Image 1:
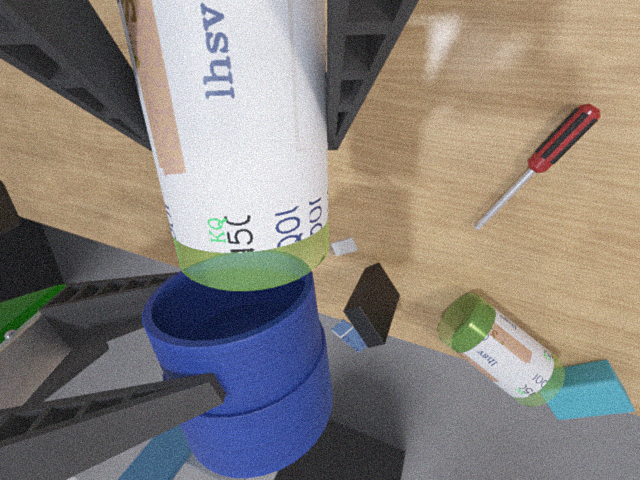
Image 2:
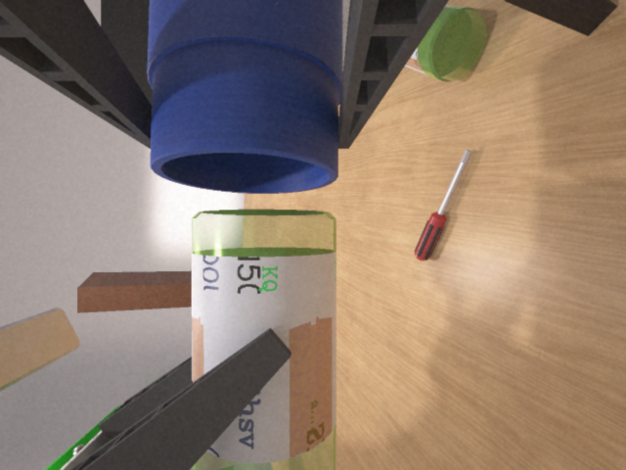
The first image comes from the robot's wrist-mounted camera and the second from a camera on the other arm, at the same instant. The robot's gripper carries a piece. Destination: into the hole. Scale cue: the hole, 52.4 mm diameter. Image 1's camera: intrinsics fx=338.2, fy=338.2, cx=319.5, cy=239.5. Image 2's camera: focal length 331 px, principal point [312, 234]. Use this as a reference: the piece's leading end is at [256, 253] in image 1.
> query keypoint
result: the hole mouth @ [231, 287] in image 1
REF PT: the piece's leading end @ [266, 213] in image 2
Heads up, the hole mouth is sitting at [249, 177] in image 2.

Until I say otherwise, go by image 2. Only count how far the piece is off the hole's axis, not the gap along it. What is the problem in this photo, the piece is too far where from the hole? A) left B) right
B
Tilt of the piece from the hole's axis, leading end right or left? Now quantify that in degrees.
Left, 1 degree
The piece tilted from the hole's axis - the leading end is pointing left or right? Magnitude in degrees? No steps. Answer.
Left, 1 degree
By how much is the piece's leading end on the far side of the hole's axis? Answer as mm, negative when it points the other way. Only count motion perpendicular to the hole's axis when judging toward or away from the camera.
9.6
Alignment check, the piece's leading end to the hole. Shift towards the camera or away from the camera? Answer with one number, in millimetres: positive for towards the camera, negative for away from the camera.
9.6
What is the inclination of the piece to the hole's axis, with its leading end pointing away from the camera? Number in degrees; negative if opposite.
-5
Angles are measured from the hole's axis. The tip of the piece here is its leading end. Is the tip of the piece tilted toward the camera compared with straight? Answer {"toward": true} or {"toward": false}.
{"toward": true}
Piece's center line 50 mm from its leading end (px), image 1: [237, 96]
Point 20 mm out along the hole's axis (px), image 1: [217, 236]
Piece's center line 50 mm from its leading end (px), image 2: [266, 353]
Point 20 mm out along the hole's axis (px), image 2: [248, 239]
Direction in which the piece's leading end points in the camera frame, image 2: [0.00, -1.00, -0.02]
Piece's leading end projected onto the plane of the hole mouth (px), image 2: [266, 184]
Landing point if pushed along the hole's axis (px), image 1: [262, 278]
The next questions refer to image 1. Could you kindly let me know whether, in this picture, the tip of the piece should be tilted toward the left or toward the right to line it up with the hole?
The tip should be tilted toward the right.
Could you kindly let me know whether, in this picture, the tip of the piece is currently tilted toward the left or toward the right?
The tip is tilted toward the left.
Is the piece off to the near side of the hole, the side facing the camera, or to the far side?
far
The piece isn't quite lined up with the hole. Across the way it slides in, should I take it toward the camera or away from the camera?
toward
